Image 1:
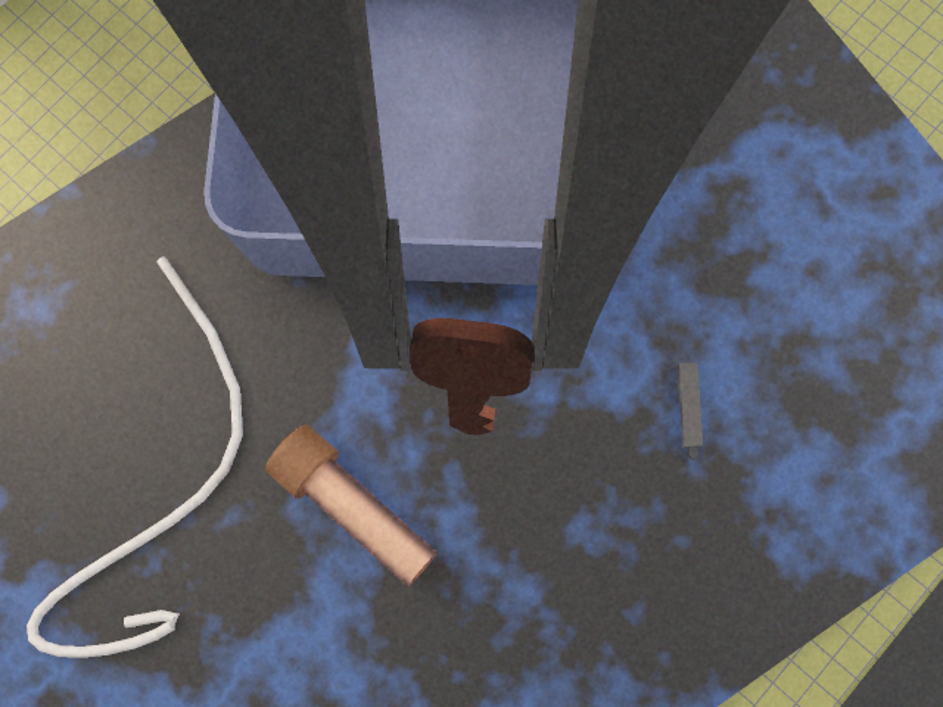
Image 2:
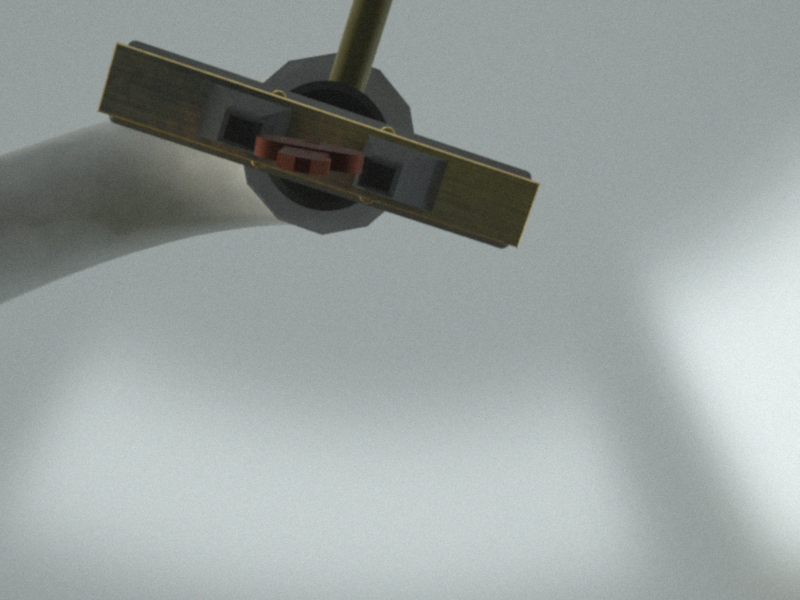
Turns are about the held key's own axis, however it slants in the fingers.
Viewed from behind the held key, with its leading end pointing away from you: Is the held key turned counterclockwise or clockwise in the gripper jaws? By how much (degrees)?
clockwise, 8°
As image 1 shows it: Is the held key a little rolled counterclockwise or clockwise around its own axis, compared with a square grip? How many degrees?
clockwise, 8°
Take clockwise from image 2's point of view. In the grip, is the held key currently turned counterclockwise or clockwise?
counterclockwise
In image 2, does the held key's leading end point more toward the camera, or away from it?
toward
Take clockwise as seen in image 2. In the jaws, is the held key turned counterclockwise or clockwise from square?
counterclockwise
